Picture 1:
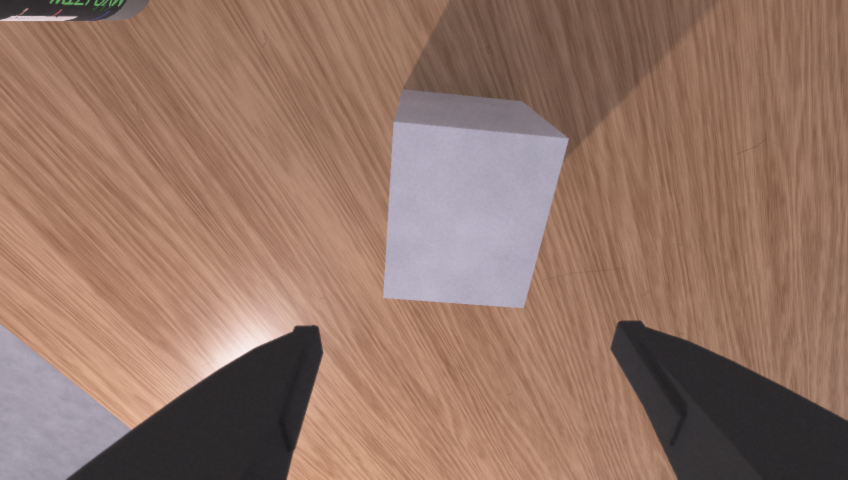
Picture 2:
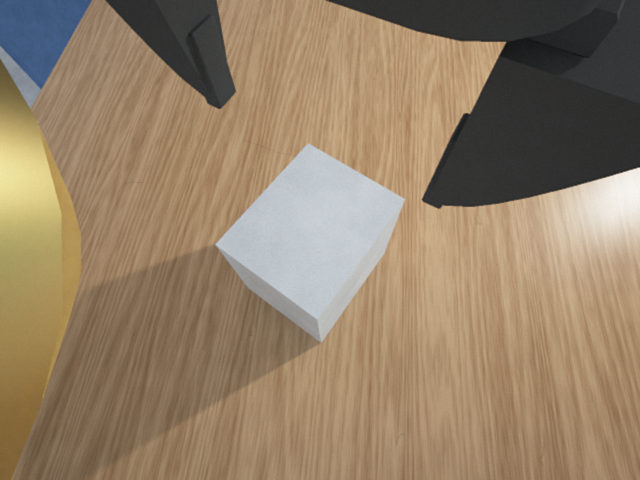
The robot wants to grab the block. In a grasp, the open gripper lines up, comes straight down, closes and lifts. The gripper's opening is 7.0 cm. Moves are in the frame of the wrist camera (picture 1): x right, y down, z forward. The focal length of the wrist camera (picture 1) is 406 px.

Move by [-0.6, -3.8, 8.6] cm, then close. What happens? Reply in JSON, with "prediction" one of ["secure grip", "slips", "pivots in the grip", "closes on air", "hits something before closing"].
{"prediction": "hits something before closing"}

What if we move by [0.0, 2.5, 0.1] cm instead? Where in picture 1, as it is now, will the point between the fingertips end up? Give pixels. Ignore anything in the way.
[466, 438]
